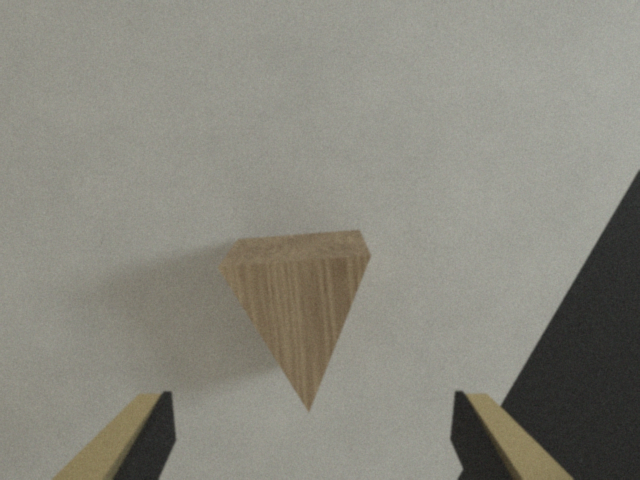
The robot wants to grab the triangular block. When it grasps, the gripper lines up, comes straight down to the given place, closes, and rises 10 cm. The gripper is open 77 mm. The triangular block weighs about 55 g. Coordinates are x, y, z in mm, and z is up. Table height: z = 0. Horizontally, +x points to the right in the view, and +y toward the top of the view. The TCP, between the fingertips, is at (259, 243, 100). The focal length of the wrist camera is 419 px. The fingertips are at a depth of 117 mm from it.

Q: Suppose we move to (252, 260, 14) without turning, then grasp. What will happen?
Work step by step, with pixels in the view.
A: Open fingertips: (216, 263) and (381, 263)
Their height above the table: 14 mm
Way in: clear.
The fingers overlap it by 31 mm from their tips.
Width at the pads: 57 mm
Once gripped, the pads press on it about 25° from head-on.
Weight: about 55 g
Center of mass: (301, 294), 13 mm horizontally from the middle of where it's gripped
The pads can hold that.
Answer: It's held firmly, and lifts cleanly.

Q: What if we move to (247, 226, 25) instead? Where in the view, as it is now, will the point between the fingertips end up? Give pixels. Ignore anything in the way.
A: (288, 340)

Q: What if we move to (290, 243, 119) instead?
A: (444, 464)

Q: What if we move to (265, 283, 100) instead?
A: (333, 278)

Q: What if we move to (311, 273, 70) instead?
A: (468, 276)

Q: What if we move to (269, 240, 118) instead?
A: (351, 474)

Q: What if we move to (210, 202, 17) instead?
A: (215, 377)

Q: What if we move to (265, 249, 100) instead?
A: (335, 397)
